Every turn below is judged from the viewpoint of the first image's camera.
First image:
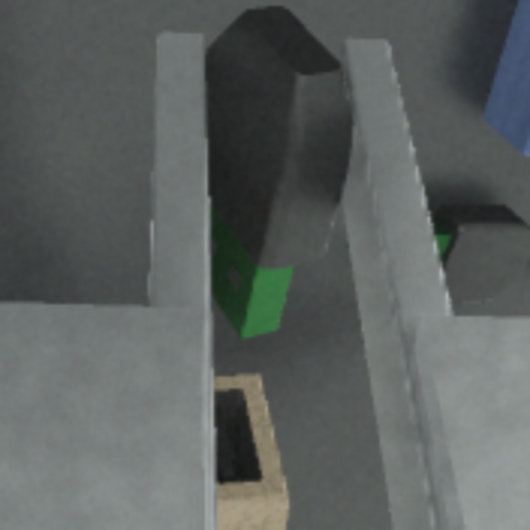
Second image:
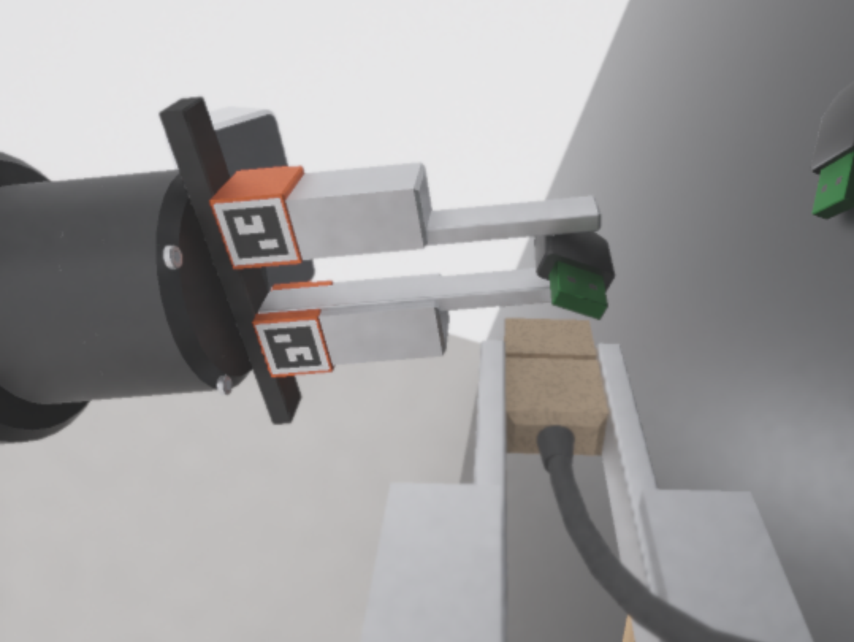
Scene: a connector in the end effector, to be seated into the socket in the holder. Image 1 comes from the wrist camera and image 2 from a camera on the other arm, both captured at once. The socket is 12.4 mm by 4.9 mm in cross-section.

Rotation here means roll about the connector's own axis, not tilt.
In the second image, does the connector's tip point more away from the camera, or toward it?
Toward
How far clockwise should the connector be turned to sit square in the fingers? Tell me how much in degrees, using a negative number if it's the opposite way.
26.5
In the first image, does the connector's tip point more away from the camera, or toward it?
Away
